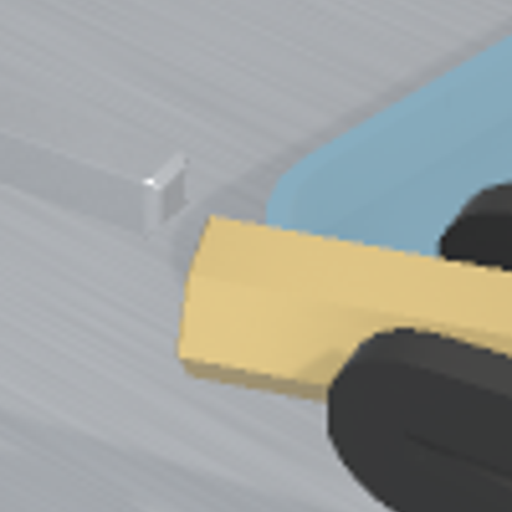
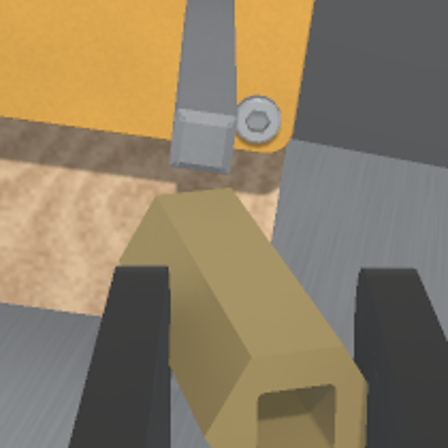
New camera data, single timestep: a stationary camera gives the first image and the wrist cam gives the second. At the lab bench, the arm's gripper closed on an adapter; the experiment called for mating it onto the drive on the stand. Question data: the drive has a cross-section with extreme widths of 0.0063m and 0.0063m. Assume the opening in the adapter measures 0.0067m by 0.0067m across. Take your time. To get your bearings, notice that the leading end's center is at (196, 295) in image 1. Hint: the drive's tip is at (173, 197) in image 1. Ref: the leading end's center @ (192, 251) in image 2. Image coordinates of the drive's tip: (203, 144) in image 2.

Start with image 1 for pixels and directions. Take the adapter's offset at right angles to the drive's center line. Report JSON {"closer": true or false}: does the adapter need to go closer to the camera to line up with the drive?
{"closer": true}

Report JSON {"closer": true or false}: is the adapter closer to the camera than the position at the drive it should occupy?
{"closer": false}

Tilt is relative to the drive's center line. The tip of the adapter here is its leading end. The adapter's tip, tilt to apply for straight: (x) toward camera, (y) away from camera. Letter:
y

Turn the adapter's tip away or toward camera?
away

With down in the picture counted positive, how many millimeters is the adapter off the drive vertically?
7.7 mm

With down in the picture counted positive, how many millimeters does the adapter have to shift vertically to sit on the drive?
-7.7 mm

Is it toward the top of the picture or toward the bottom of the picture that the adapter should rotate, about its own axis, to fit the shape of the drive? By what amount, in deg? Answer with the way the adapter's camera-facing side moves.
up, 8 degrees

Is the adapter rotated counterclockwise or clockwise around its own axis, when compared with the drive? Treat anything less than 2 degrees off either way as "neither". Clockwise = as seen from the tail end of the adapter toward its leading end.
counterclockwise

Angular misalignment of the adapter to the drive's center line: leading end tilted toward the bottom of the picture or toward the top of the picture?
down

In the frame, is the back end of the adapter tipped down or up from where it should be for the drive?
up
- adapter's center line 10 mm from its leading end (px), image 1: (302, 316)
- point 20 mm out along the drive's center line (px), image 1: (366, 268)
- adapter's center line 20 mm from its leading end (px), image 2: (249, 346)
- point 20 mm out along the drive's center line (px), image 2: (200, 215)
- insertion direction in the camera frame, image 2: [0.05, -0.25, 0.97]
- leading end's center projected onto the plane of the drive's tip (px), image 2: (193, 242)
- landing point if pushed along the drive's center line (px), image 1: (173, 287)
